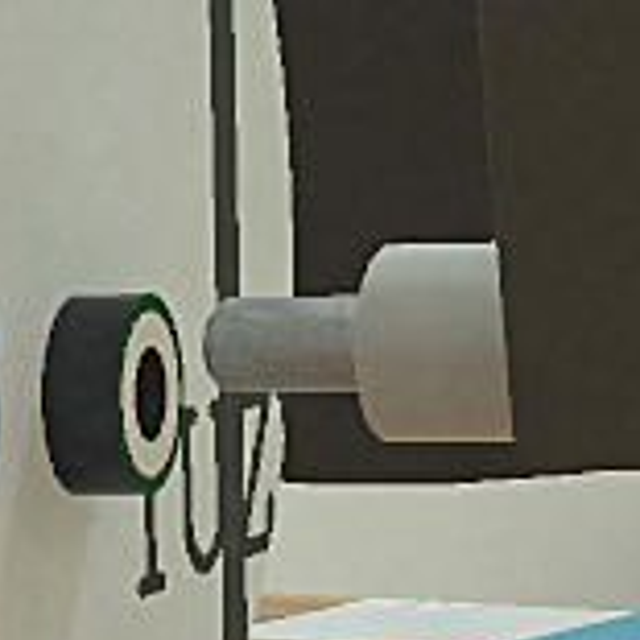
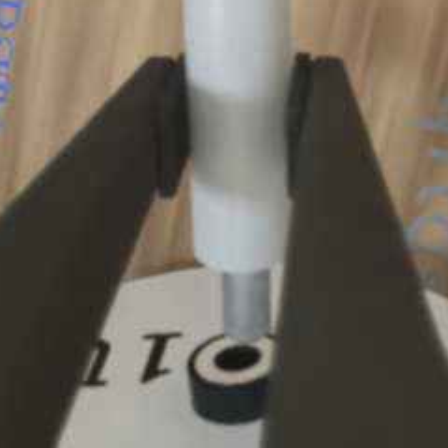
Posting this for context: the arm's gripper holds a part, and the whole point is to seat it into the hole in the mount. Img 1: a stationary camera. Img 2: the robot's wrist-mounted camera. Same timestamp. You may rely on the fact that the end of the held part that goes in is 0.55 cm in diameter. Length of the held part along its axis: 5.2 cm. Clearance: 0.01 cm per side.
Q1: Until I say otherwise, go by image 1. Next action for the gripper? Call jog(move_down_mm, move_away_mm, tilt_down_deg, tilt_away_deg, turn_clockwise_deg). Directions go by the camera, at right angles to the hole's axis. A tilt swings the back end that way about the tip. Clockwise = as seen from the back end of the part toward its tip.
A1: jog(2.8, 2.3, 0, 4, 0)
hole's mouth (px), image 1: (150, 394)
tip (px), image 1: (215, 345)
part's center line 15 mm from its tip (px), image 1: (455, 342)
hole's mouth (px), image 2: (237, 358)
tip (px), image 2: (247, 334)
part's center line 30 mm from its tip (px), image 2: (240, 86)
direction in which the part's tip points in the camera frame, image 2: [0.00, 0.97, 0.26]
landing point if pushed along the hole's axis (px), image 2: (251, 372)
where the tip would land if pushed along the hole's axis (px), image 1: (136, 346)
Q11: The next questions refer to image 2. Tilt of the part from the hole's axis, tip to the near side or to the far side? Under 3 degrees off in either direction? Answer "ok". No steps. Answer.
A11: ok
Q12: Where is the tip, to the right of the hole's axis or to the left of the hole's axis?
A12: right
